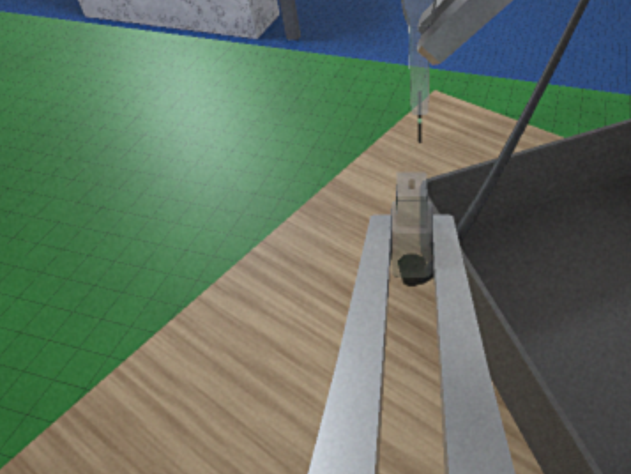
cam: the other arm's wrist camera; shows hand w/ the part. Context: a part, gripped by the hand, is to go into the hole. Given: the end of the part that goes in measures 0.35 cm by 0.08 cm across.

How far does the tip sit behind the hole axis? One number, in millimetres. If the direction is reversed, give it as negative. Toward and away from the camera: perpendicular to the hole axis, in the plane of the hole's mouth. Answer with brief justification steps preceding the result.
Tip at x=419, y=139, hole at x=411, y=184
Gap along the axis ≈ 11.6 mm
Pushed straight in, it lands at x=419, y=183
Its miss has a component of 0.2 px away from the viewer
Scale that way ≈ 2.47 px/mm
Offset = 0.2 / 2.47 = 0.1 mm
=> 0.1

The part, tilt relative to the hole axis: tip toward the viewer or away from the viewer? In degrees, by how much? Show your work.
Tip at x=419, y=139
20 mm back along its center line: x=419, y=48
If it were straight, that would be at x=420, y=49
The difference has a component of 0.7 px away from the viewer
At about 1.89 px/mm, that's 0.7 / 1.89 = 0.4 mm
Its back end leans asin(0.4 / 20) = 1° that way, so its tip points toward the viewer
=> 1° toward

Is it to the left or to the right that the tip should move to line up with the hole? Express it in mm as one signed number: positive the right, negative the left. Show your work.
Tip at x=419, y=139, hole at x=411, y=184
Gap along the axis ≈ 11.6 mm
Pushed straight in, it lands at x=419, y=183
Its miss has a component of 7.8 px to the right
Scale that way ≈ 4.4 px/mm
Offset = 7.8 / 4.4 = 1.8 mm
=> -1.8
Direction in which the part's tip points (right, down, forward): [0.02, 0.82, 0.57]
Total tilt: 1°
